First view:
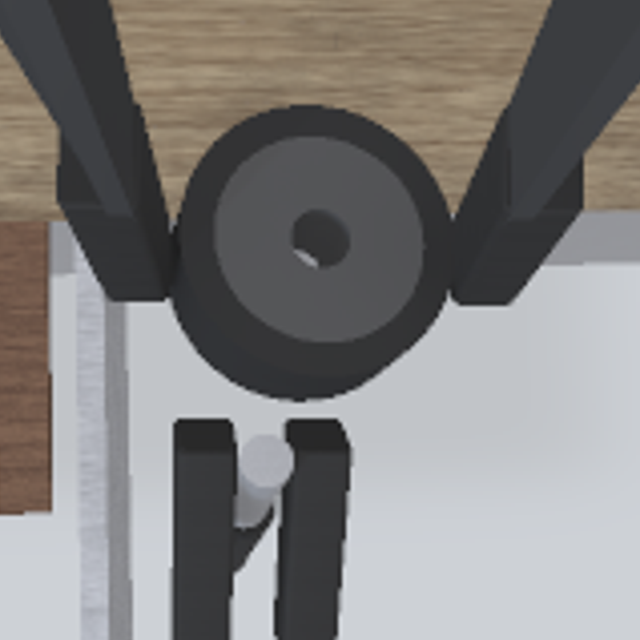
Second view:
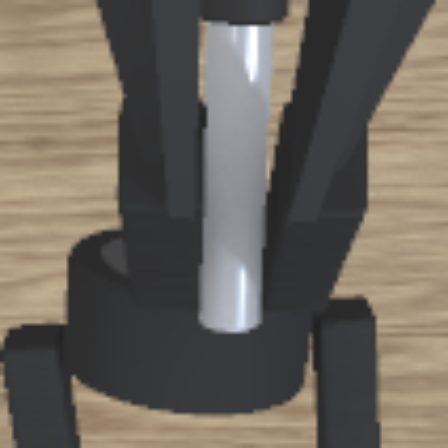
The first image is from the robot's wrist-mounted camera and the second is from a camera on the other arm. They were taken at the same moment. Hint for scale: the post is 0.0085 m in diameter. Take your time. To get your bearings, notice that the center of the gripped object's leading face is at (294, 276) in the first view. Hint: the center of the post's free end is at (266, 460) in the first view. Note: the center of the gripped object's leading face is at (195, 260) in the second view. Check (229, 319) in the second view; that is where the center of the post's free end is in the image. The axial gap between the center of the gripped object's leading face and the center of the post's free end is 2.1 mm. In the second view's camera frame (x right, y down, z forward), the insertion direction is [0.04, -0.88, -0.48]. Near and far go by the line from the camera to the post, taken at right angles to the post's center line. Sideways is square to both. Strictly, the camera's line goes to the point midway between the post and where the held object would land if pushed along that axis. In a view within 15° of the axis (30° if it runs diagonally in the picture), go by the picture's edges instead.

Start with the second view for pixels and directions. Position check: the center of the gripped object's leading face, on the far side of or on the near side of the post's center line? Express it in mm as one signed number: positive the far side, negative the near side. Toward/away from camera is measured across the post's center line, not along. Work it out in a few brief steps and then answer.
The second view: leading end at (195, 260), post at (229, 319)
The first view: leading end at (294, 276), post at (266, 460)
Let g be the gap along the axis, d the offset away from the second view's camera, and s the offset to the right in the second view
s ≈ -5.4 mm
In the second view it looks -9.3 mm out along the axis: 0.92 g - 0.38 d - 0.01 s = -9.3
In the first view it looks 28.1 mm out along the axis: 0.23 g + 0.86 d - 0.46 s = 28.1
Solving: g = 1.9 mm, d = 29.3 mm
Final answer: 29.3
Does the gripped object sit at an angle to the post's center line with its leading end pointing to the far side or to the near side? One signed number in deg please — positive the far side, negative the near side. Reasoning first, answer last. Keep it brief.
Leading end at (195, 260)
10 mm back along its center line: (189, 319)
If it were straight, that would be at (194, 318)
The difference has a component of 1.3 px to the near side
At about 2.35 px/mm, that's 1.3 / 2.35 = 0.6 mm
Its back end leans asin(0.6 / 10) = 3° that way, so its leading end points to the far side
Final answer: 3
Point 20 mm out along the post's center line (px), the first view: (281, 430)
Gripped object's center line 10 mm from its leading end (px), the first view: (308, 256)
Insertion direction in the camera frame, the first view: [-0.14, 0.22, 0.97]
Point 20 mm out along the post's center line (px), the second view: (225, 445)
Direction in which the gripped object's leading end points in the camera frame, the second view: [0.12, -0.90, -0.43]
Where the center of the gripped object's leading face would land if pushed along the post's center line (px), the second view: (195, 248)
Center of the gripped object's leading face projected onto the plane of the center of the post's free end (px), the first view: (292, 281)
